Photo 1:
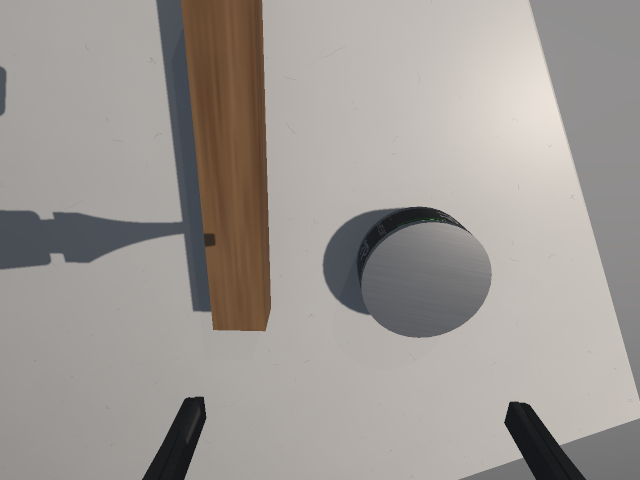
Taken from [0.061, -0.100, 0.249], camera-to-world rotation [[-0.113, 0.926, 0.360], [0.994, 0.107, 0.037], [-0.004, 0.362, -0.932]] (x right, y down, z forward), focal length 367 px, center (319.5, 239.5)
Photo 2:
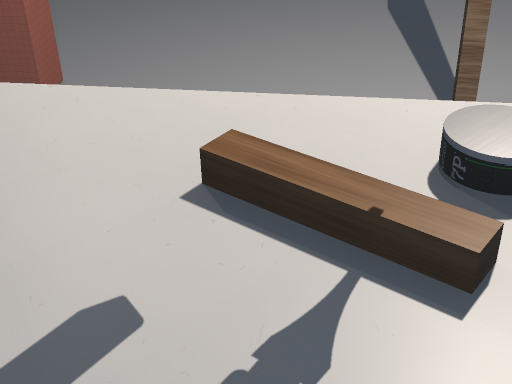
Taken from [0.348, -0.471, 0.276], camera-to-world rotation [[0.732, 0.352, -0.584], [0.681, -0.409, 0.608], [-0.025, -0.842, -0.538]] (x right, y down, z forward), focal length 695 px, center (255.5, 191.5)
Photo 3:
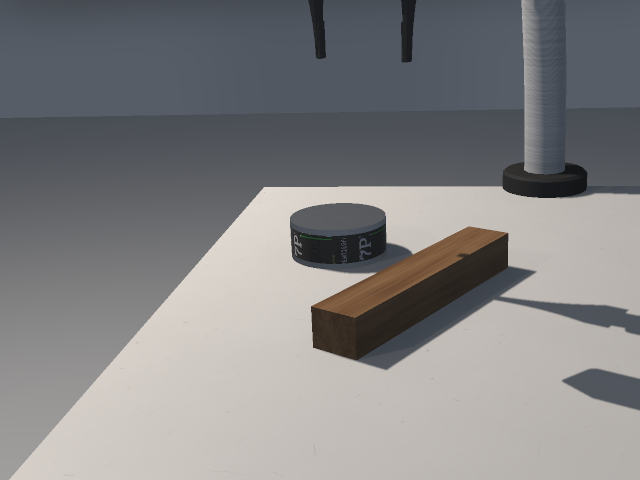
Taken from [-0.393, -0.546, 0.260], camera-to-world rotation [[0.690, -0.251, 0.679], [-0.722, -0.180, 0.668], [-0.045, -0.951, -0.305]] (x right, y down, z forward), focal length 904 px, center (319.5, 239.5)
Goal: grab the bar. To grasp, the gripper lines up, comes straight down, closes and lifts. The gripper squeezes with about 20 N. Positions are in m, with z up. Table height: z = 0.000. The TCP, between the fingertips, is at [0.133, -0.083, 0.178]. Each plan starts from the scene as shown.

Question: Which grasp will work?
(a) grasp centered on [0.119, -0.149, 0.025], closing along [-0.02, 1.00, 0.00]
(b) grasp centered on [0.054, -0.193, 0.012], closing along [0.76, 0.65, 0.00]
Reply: (a)
